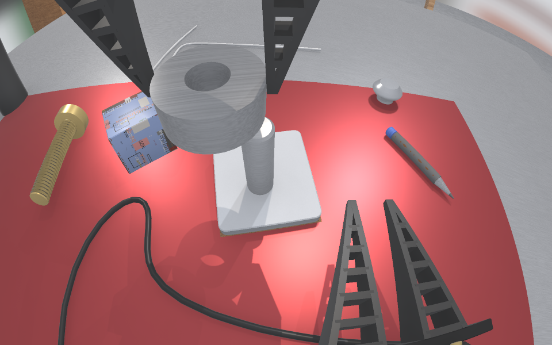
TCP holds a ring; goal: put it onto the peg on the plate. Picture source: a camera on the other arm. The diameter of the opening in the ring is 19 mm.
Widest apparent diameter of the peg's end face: 30 px
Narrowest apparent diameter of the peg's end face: 23 px
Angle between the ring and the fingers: 4°
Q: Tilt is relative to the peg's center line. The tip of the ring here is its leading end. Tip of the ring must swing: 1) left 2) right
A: 2
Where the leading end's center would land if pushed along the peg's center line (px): (217, 131)
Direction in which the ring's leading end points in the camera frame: [-0.06, 0.51, 0.86]
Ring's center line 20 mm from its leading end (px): (207, 78)
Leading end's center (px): (213, 111)
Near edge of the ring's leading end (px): (216, 154)
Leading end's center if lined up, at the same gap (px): (255, 106)
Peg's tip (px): (256, 126)
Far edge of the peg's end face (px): (254, 115)
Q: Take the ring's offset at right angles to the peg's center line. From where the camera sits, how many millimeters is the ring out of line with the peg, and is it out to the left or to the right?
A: 19.6 mm, to the left
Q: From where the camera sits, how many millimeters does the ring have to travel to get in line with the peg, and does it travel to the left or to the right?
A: 19.6 mm, to the right
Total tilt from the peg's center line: 2°
